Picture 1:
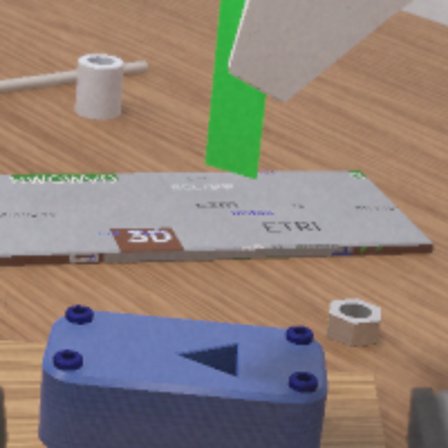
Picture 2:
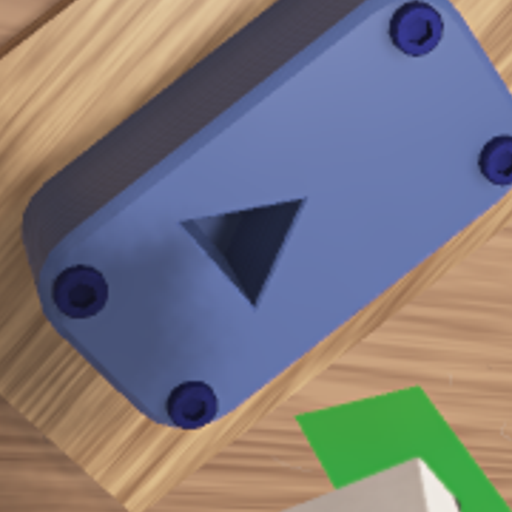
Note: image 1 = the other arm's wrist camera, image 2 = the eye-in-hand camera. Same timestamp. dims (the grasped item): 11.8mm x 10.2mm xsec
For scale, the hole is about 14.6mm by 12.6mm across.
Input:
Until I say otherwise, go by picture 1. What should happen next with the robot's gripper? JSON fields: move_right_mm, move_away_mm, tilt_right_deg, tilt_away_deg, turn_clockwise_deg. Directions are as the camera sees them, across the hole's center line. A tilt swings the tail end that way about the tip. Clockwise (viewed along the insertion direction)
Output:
{"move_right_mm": -0.2, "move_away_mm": 0.3, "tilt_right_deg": 0, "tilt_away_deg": 0, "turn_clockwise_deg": 0}
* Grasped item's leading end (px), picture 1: [239, 167]
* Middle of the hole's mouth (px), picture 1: [217, 357]
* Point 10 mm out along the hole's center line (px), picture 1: [222, 314]
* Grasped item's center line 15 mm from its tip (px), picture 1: [246, 94]
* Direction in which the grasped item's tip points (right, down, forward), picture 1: [-0.09, 0.92, 0.37]
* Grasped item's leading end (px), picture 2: [360, 432]
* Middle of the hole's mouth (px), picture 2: [246, 244]
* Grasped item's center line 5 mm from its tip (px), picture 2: [378, 461]
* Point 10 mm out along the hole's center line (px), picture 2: [269, 281]
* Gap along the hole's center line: 42.4 mm
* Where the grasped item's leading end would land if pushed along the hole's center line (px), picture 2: [243, 244]
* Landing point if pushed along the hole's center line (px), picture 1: [218, 358]
